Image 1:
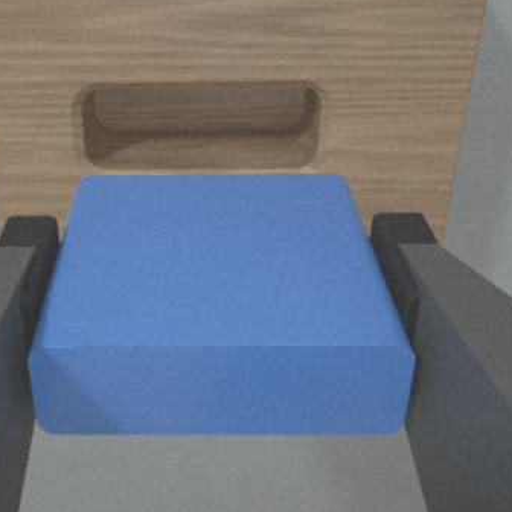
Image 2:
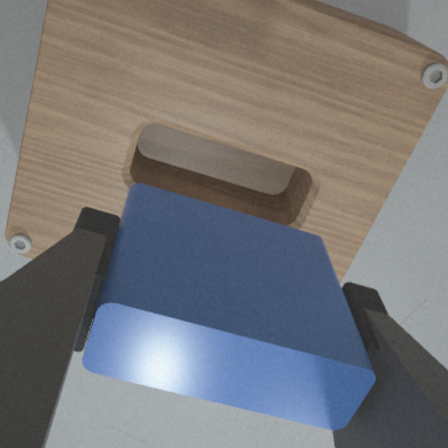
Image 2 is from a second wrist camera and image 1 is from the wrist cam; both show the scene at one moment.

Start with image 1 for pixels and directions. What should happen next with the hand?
It's lined up and straight, so push it straight in.
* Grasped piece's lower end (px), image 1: [211, 211]
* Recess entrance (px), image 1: [201, 133]
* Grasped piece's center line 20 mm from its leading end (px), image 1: [214, 279]
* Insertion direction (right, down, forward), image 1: [0.01, -0.47, 0.88]
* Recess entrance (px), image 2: [221, 180]
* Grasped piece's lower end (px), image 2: [220, 236]
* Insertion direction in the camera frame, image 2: [0.01, -0.47, 0.88]
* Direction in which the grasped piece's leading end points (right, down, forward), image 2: [0.01, -0.48, 0.88]
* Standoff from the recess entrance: 32.9 mm
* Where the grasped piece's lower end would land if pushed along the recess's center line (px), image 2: [217, 178]
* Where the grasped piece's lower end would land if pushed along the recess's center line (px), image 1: [207, 133]
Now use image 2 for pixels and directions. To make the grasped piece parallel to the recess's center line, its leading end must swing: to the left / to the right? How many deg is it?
0°
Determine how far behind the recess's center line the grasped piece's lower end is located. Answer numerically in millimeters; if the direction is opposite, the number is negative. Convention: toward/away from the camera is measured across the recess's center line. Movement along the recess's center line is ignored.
-0.5
